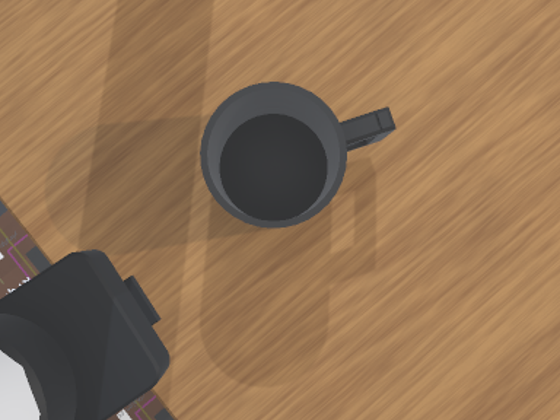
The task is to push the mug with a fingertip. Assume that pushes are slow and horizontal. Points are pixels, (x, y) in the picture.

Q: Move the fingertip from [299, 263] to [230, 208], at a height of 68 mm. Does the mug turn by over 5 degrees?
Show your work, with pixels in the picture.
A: In the picture, it goes mostly left.
The center of mass is at [284, 158]. Projected to the push's height, it's at [285, 154].
The push's line passes below the center of mass.
Pushing left, below the center of mass, turns it clockwise.
Answer: Yes
